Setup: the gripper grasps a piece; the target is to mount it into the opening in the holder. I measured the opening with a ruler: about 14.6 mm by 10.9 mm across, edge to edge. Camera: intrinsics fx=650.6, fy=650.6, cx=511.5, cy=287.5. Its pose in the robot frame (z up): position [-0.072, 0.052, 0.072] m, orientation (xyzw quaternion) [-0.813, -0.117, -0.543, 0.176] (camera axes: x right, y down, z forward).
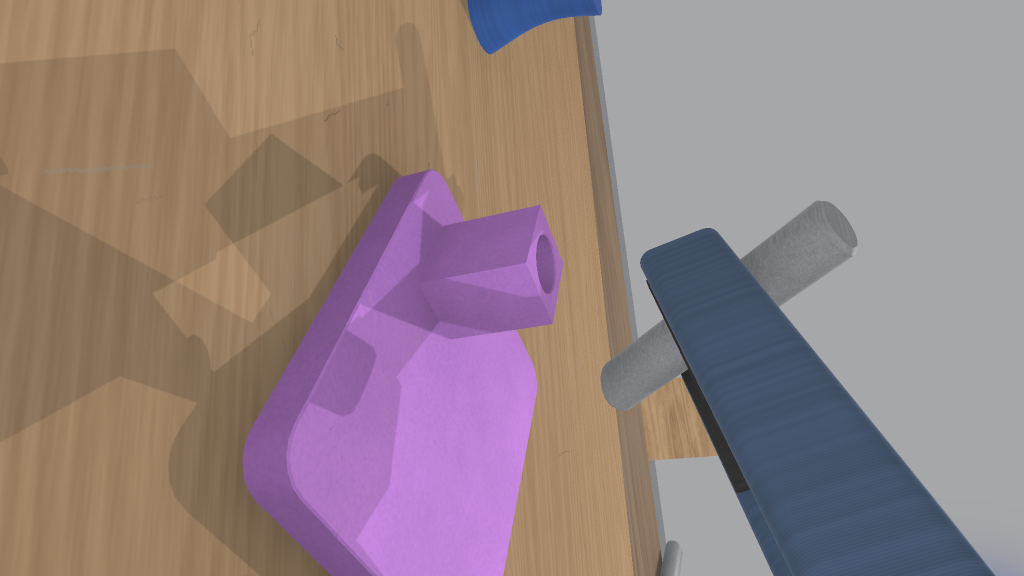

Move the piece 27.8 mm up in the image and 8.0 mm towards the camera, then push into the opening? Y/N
No. Swing the piece's tail end 26 degrees down in the image and 25 degrees away from the camera, pivoting on its leading end. Turn it 7 degrees counterclockwise, as seen from its tail end. Then make that move, and guide it straight in.
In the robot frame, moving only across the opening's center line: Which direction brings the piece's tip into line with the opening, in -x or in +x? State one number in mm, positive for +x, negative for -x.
-17.7
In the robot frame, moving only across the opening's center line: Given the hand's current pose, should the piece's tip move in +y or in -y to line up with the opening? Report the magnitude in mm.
22.8 mm +y
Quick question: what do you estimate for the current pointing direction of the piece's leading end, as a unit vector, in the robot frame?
[0.52, -0.26, -0.81]
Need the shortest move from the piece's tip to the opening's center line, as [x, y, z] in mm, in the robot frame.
[-17.7, 22.8, 0.0]
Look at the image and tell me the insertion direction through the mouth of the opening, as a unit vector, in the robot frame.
[0.00, 0.00, -1.00]
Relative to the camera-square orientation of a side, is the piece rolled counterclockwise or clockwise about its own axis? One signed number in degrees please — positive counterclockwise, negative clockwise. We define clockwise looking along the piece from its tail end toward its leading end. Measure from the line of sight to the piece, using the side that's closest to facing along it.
28
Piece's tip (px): [615, 387]
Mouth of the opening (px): [546, 263]
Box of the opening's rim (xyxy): [536, 234, 555, 293]
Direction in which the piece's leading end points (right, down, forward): [-0.55, 0.57, 0.61]
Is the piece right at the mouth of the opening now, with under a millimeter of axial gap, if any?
No
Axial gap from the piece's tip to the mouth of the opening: 8.7 mm
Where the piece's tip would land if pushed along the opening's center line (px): [576, 391]
